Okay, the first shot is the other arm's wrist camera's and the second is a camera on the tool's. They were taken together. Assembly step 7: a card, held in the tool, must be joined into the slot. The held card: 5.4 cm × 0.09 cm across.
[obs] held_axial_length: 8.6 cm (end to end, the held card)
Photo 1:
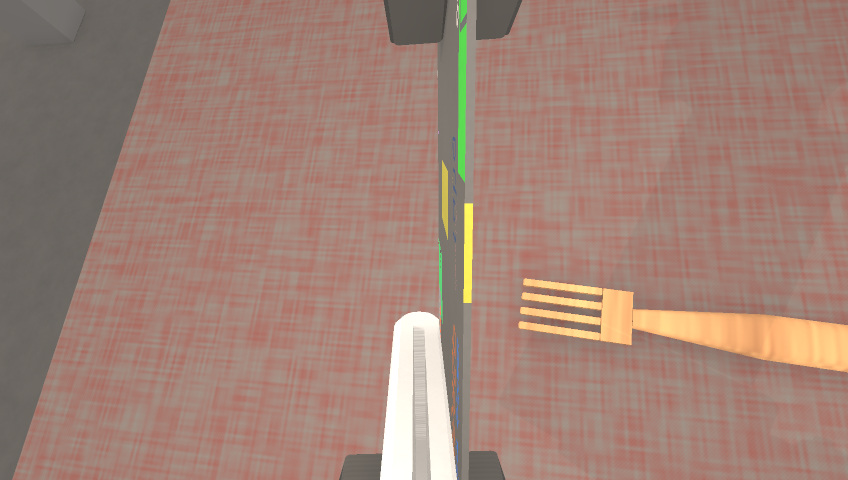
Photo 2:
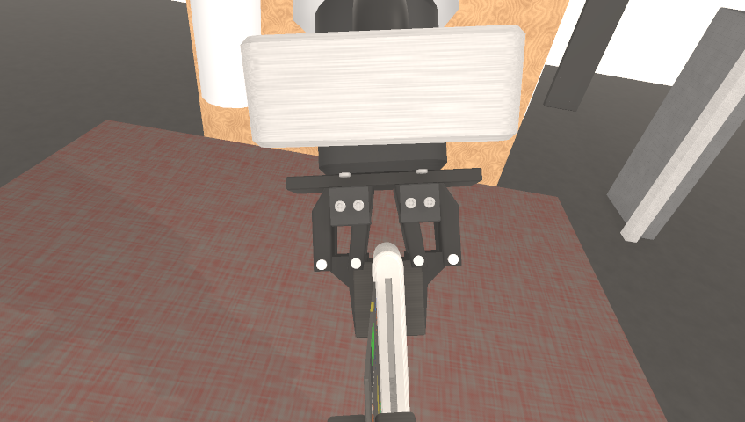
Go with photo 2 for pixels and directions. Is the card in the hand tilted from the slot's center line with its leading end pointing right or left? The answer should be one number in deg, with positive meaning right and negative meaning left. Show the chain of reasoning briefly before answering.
Leading end at (377, 348)
30 mm back along its center line: (376, 383)
If it were straight, that would be at (376, 383)
The difference has a component of 0.1 px right
At about 3.08 px/mm, that's 0.1 / 3.08 = 0.0 mm
Its back end leans asin(0.0 / 30) = 0° that way
So: 0
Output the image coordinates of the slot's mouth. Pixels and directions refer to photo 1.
(420, 394)
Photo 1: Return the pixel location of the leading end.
(449, 392)
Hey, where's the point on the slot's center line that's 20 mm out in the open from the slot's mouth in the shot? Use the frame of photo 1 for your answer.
(418, 298)
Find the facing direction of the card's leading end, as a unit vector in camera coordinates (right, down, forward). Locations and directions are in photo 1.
[0.02, 0.96, 0.29]
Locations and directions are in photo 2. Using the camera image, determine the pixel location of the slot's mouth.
(391, 347)
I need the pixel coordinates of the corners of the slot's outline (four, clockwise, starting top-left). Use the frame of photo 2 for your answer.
(384, 278), (391, 277), (397, 415), (390, 416)
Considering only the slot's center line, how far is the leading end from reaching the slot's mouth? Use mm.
0.2 mm
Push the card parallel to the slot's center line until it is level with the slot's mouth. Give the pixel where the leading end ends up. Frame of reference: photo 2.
(377, 348)
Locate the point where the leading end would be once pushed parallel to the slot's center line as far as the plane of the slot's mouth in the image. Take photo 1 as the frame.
(449, 393)
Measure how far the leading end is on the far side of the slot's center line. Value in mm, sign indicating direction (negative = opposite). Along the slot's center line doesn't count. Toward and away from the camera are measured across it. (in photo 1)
0.4
